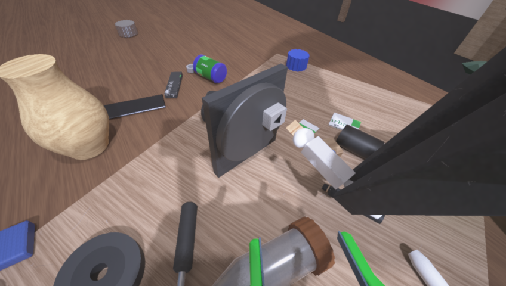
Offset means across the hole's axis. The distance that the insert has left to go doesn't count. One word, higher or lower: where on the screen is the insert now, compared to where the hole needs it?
higher
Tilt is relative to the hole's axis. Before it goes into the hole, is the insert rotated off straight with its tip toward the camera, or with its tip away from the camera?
It's rotated with its tip toward the camera.
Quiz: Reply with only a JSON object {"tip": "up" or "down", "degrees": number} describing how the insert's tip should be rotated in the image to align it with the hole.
{"tip": "down", "degrees": 10}
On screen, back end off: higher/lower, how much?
Lower, 10°
